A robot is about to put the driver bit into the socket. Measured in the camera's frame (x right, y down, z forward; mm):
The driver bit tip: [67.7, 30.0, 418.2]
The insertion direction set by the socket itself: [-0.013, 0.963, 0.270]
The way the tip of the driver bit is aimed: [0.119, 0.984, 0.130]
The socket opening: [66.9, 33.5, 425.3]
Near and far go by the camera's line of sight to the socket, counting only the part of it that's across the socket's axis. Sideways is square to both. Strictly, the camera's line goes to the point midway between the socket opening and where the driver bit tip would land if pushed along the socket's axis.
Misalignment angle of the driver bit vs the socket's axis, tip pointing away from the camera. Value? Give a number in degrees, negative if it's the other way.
-7

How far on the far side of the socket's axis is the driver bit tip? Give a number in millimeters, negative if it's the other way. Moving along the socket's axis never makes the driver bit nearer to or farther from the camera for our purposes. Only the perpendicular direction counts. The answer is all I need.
-5.6

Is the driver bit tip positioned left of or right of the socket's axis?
right

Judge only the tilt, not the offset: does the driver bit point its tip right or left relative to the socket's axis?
right
